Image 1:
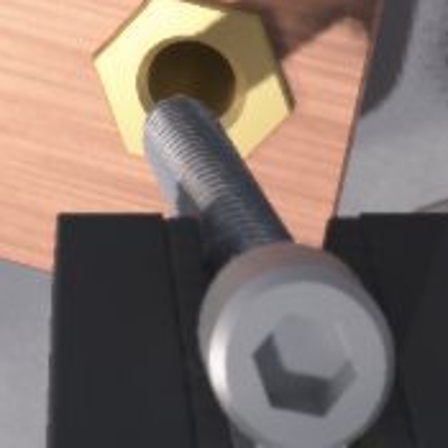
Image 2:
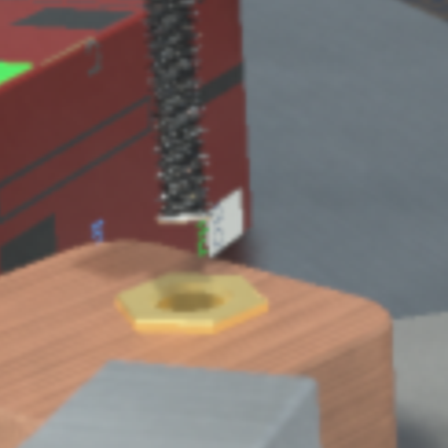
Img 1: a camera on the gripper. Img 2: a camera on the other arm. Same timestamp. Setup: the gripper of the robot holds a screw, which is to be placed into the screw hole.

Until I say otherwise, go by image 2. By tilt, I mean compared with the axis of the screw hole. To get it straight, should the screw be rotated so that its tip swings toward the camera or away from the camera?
Away from the camera
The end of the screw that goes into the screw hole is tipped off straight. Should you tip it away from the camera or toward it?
away
